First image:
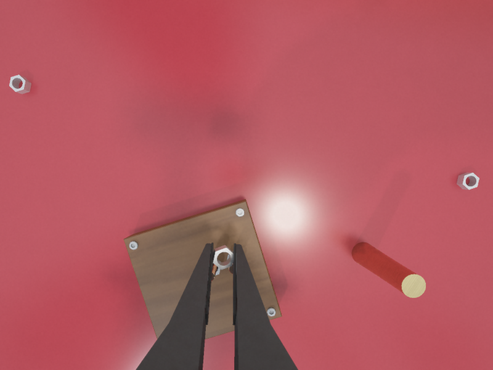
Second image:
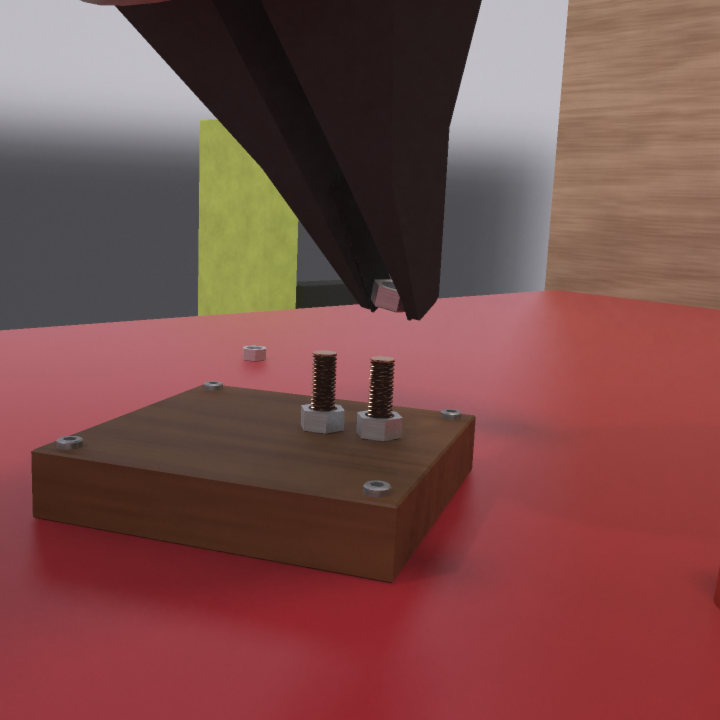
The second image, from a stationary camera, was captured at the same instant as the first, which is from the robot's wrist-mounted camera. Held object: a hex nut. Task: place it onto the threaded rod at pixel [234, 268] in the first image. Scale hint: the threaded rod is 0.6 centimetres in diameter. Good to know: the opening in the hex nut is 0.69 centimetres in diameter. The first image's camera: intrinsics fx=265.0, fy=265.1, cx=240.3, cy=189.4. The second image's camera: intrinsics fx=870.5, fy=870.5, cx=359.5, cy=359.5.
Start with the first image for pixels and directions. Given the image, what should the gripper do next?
Swing the hex nut's rear end 13° to the left, pivoting on its leading end. Shift the hex nut 7.2 mm to the right and 9.6 mm further from the camera. Then push it straight on.
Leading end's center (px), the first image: (222, 255)
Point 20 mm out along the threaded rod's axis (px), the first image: (232, 283)
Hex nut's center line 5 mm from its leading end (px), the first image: (223, 258)
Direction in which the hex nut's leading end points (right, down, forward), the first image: [-0.21, -0.07, 0.98]
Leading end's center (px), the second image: (391, 305)
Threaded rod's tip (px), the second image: (382, 358)
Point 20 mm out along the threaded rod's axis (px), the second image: (386, 271)
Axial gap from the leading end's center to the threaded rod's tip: 10.8 mm
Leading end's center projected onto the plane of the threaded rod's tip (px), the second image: (388, 349)
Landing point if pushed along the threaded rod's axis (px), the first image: (224, 249)
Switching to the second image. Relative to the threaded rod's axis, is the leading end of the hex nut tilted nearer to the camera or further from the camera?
Further
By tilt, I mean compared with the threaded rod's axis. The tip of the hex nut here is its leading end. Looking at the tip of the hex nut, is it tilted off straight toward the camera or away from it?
Away
